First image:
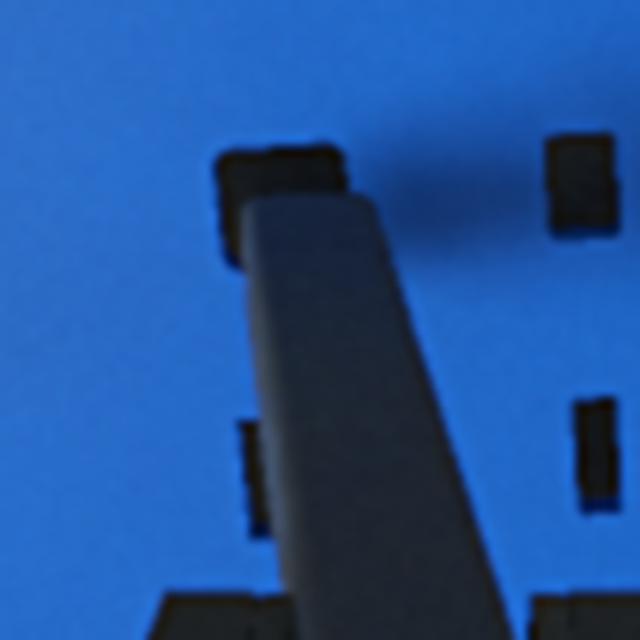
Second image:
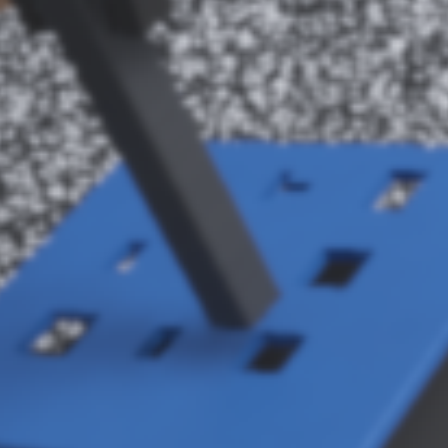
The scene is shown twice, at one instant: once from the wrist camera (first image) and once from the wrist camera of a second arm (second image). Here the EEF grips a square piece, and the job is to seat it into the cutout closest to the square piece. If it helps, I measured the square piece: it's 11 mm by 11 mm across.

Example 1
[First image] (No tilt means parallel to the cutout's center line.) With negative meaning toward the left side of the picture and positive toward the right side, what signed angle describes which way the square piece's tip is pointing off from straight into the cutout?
-7.0°
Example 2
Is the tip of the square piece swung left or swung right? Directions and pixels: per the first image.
It's swung left.
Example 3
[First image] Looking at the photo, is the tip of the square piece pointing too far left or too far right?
It's pointing too far left.
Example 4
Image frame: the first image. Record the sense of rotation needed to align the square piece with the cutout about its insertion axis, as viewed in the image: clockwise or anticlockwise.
anticlockwise
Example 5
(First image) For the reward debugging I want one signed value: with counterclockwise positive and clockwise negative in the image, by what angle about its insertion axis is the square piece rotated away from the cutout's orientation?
-4.4°
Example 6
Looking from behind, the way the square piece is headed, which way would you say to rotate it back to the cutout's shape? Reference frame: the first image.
Counterclockwise.
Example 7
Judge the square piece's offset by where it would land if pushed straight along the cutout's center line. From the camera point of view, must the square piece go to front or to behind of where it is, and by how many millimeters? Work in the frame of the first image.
To front, 1 mm
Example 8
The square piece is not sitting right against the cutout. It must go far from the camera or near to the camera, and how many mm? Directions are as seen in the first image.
Near to the camera, by 1 mm.
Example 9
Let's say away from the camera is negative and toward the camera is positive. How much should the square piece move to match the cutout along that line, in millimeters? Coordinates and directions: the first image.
+1 mm
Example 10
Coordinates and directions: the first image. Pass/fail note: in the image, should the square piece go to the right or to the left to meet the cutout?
To the left
